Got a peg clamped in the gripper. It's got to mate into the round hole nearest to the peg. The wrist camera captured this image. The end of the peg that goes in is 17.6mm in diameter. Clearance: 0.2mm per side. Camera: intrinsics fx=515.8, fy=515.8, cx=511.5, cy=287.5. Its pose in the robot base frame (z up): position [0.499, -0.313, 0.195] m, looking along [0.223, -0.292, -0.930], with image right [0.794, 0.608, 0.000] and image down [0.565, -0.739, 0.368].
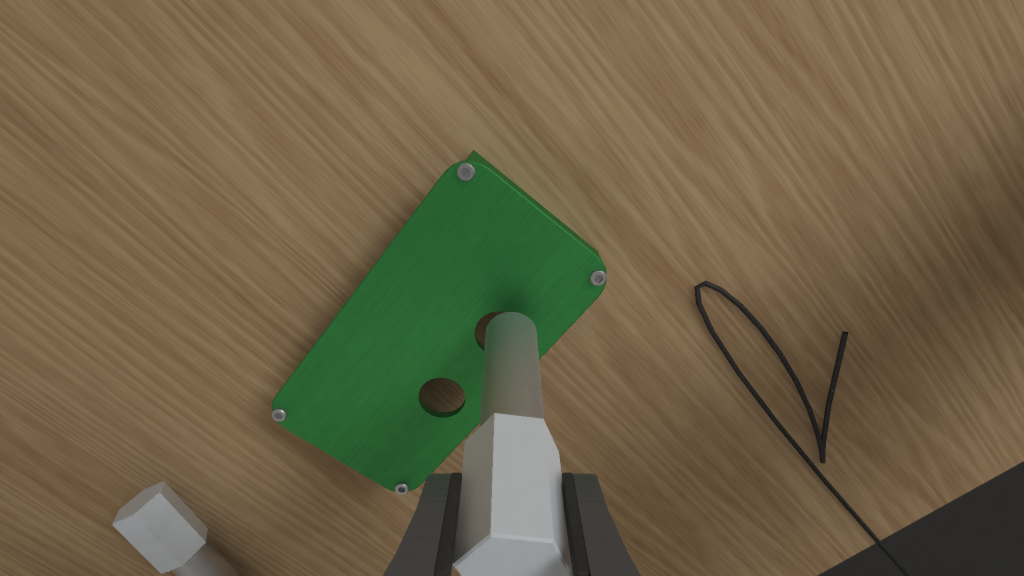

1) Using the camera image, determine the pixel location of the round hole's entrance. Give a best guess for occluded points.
(499, 333)
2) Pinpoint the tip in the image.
(511, 333)
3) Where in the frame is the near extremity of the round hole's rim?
(499, 311)
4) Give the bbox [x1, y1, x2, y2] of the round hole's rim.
[474, 311, 523, 355]
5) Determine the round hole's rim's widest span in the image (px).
49
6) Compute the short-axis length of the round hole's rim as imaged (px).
44
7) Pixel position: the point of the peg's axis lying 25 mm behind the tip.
(511, 379)
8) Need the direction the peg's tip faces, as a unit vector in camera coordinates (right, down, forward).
[-0.01, -0.48, 0.88]
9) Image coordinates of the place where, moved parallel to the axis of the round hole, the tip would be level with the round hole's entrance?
(511, 322)
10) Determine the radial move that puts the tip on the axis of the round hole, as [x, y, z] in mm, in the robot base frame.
[-0.7, -6.2, 0.0]
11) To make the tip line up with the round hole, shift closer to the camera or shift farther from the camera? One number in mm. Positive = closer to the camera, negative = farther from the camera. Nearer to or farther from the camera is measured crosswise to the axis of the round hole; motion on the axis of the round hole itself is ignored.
-4.6
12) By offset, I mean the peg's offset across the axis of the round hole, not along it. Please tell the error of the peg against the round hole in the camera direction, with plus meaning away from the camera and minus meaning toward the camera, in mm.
-4.6 mm
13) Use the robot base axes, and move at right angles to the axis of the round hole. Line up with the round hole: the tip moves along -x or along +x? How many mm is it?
0.7 mm -x
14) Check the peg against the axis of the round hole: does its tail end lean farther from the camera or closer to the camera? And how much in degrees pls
7° farther
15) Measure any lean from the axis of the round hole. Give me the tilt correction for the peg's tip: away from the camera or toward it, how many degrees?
Away from the camera, 7°
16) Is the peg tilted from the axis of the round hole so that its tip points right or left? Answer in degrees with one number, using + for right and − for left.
-1
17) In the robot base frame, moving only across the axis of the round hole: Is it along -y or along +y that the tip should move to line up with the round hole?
-y
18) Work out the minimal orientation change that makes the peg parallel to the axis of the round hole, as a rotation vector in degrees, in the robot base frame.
[-5, -5, 0]
